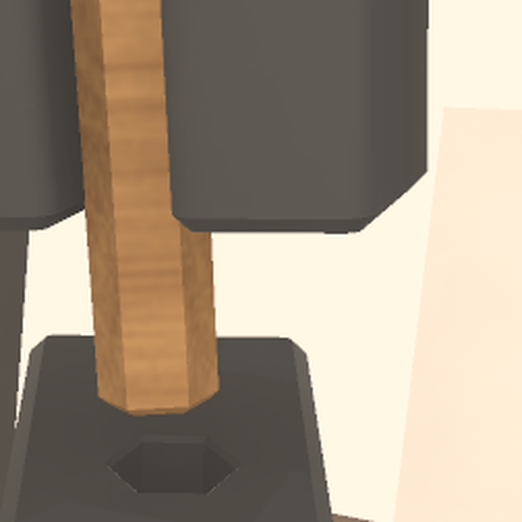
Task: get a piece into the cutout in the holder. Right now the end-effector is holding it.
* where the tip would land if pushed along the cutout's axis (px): [158, 463]
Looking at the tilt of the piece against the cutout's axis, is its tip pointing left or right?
right
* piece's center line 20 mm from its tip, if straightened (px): [161, 84]
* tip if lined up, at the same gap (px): [173, 401]
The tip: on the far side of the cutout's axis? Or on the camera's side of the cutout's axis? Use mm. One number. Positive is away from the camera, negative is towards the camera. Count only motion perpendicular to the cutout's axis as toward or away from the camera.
0.0
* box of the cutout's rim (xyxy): [113, 437, 232, 490]
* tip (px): [159, 401]
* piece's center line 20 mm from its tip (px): [139, 73]
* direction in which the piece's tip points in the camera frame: [0.06, 0.92, 0.38]
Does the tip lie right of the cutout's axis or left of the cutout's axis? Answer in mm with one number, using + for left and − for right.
0.9
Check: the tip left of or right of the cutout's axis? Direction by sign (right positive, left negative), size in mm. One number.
-0.9
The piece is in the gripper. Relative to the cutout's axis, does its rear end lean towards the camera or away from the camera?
away
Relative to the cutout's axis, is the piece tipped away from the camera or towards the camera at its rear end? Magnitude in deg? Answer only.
away, 9.9 deg
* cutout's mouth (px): [172, 463]
